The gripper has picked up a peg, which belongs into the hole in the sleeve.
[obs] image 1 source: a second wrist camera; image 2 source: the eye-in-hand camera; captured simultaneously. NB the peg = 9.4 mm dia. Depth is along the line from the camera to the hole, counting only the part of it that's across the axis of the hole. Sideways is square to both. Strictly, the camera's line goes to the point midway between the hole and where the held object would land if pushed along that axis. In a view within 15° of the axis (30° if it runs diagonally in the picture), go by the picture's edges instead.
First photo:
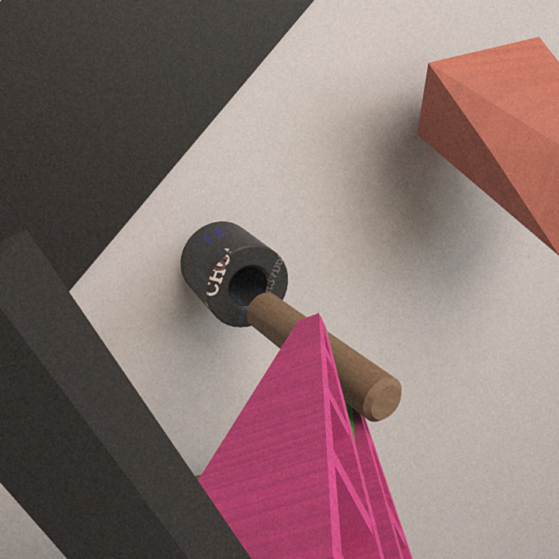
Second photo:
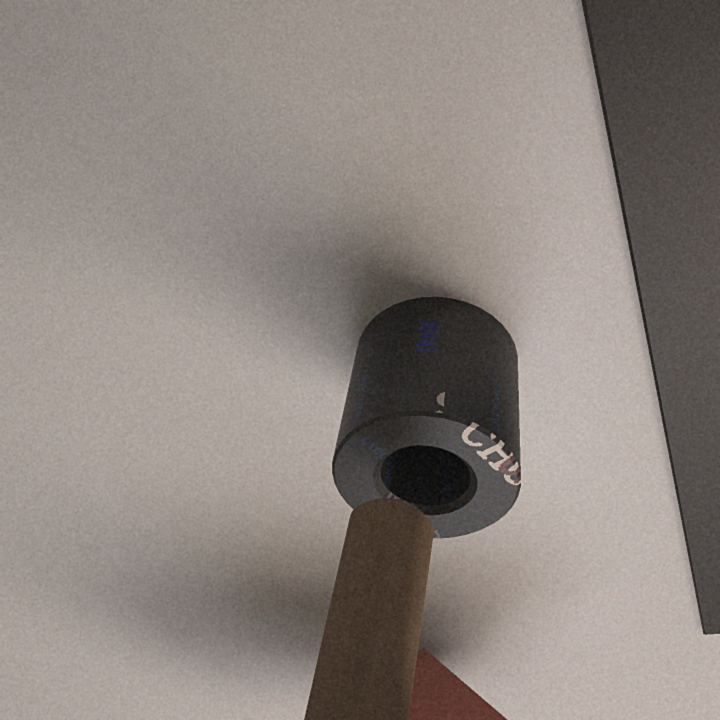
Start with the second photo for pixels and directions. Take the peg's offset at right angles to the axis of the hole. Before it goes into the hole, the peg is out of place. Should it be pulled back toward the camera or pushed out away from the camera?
Pushed out

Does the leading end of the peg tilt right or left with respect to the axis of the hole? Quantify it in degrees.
3° right

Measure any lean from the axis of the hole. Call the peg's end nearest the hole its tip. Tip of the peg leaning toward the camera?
Yes

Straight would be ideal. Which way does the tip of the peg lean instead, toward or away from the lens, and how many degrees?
Toward the lens, 5°
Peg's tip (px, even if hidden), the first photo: [261, 309]
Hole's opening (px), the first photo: [249, 287]
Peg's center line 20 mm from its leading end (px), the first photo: [307, 343]
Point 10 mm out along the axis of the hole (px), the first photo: [266, 303]
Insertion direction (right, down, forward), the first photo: [-0.44, -0.35, 0.83]
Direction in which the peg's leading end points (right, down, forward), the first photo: [-0.53, -0.33, 0.78]
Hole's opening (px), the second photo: [424, 481]
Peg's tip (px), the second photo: [393, 517]
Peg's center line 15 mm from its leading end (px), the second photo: [369, 646]
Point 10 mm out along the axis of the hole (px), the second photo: [417, 552]
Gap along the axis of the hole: 6 mm
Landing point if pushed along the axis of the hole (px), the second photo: [398, 473]
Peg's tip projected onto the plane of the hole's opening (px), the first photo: [251, 299]

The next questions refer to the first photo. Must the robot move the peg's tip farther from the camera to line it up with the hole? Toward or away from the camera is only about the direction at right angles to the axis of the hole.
No

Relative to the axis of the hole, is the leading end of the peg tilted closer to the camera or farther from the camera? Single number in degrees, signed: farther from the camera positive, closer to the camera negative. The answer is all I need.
-4

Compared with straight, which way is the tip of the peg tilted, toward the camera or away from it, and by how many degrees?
Toward the camera, 4°
